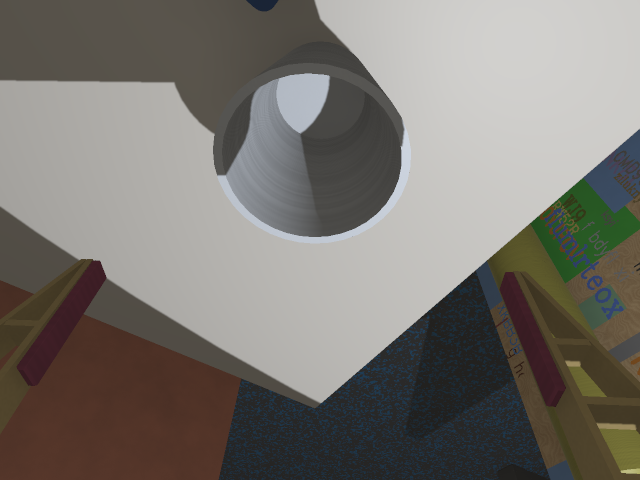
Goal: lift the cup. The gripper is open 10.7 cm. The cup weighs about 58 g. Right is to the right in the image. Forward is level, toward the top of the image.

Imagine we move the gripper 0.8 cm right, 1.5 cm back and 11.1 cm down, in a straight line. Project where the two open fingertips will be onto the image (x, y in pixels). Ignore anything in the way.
[227, 146] and [446, 150]

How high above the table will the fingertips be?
3.6 cm

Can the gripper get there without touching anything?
Yes.

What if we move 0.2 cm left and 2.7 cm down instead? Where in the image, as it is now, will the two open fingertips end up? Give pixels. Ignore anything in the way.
[134, 213] and [469, 221]

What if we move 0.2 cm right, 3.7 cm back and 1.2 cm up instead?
[130, 388] and [489, 403]
